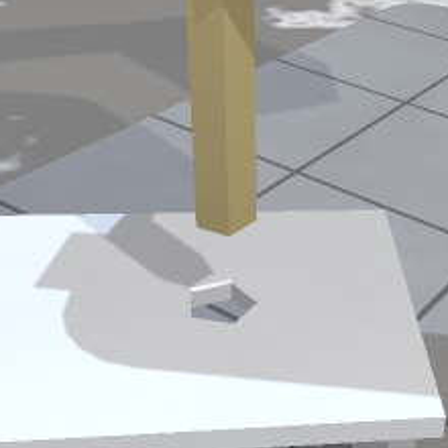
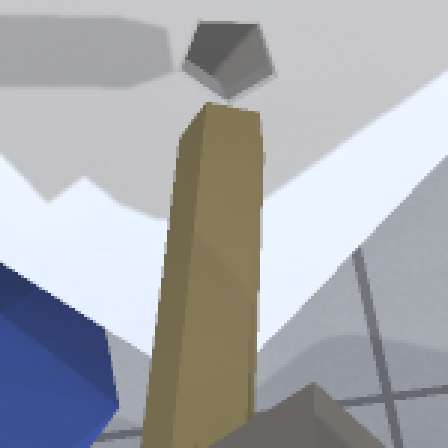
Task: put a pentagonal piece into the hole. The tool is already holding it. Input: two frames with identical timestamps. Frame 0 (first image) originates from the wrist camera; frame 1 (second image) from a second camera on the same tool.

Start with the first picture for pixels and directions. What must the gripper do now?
Tilt the pentagonal piece's rear end 3° to the right and 4° further from the camera, pivoting on its tip. Roll it 12° anticlockwise, as seen from its rear end. Shift the pentagonal piece 0.7 mm further from the camera. Then slide it straight in.
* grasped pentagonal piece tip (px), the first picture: [225, 219]
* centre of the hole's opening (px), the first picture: [221, 301]
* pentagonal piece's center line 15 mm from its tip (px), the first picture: [222, 107]
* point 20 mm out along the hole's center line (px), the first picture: [226, 154]
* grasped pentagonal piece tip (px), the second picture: [225, 134]
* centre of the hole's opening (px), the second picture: [227, 59]
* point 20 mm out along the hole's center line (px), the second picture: [208, 190]
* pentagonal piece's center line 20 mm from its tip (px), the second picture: [210, 315]
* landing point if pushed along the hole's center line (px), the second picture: [234, 62]
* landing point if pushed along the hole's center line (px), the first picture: [222, 304]
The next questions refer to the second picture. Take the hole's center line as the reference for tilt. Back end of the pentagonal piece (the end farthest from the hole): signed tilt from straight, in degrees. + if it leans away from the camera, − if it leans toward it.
5°
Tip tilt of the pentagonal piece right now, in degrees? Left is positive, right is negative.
+2°
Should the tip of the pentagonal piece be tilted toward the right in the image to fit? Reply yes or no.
yes
